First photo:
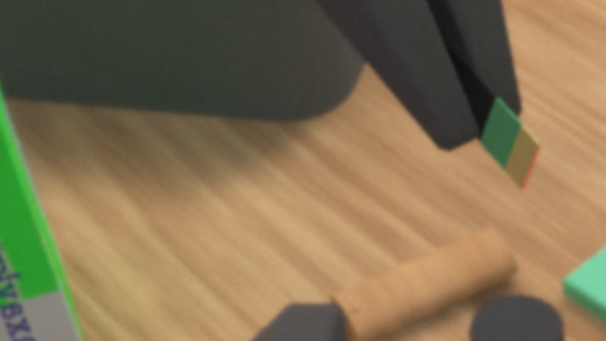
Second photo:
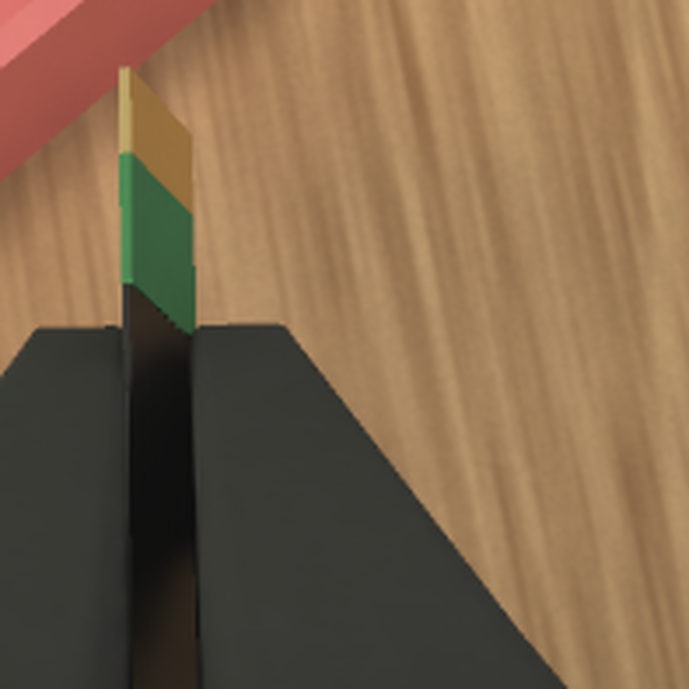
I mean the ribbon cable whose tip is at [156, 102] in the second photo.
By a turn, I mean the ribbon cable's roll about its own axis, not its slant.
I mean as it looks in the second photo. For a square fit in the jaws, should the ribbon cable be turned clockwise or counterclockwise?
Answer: clockwise
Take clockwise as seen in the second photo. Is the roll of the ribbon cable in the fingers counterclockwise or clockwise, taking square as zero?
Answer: counterclockwise
